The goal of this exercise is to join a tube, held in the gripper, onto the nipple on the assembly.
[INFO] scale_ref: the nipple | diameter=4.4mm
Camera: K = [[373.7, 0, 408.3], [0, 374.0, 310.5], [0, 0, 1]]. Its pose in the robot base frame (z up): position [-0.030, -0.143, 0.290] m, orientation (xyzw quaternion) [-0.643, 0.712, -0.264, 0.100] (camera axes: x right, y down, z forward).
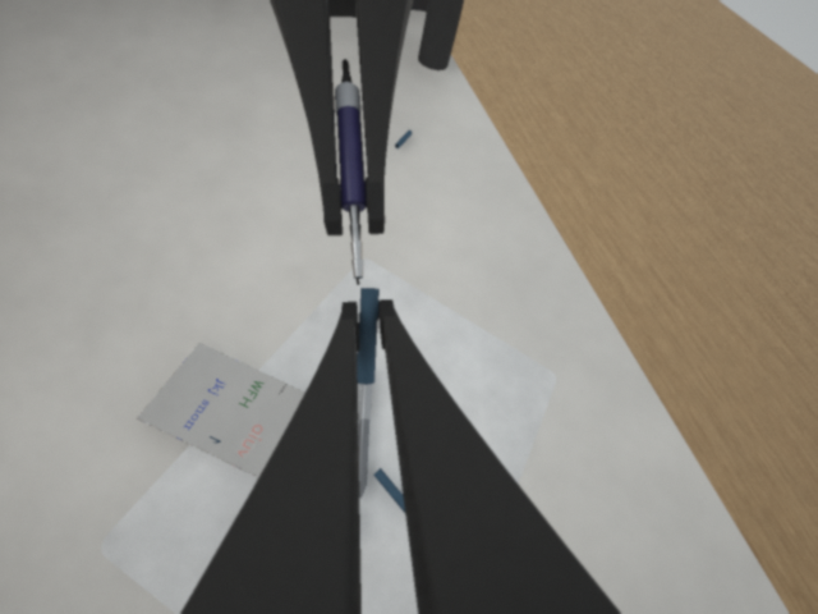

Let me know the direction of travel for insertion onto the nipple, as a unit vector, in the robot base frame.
[0.95, 0.00, 0.31]
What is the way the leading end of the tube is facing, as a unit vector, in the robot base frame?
[0.81, -0.07, 0.59]
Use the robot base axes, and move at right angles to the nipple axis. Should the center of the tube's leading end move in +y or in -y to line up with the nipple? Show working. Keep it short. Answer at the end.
Move right ≈ -4.0 mm, along [-0.04, -0.99, 0.13]
Move away from the camera ≈ -10.1 mm, along [0.31, -0.14, -0.94]
y: -4.0 × -0.99 + -10.1 × -0.14 = 5.4 mm
Answer: +y
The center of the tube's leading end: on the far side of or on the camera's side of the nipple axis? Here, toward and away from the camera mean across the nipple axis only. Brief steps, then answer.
Leading end at [370, 288], nipple at [358, 277]
Gap along the axis ≈ 1.2 mm
Pushed straight on, it lands at [369, 285]
Its miss has a component of 7.9 px away from the camera
Scale that way ≈ 0.78 px/mm
Offset = 7.9 / 0.78 = 10.1 mm
Answer: Far side
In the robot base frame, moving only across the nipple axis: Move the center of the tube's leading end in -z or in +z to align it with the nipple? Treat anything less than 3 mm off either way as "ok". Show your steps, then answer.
Move right ≈ -4.0 mm, along [-0.04, -0.99, 0.13]
Move away from the camera ≈ -10.1 mm, along [0.31, -0.14, -0.94]
z: -4.0 × 0.13 + -10.1 × -0.94 = 9.0 mm
Answer: +z
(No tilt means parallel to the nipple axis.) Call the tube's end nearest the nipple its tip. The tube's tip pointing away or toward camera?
toward
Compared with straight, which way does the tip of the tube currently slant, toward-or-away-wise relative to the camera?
Toward the camera
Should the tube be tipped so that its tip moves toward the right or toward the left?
Its tip should move toward the left.
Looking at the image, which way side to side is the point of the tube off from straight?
Right
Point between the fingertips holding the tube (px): [368, 314]
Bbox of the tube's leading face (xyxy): [360, 287, 379, 288]
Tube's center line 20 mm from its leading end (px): [367, 340]
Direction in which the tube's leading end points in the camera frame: [0.06, -0.99, -0.09]
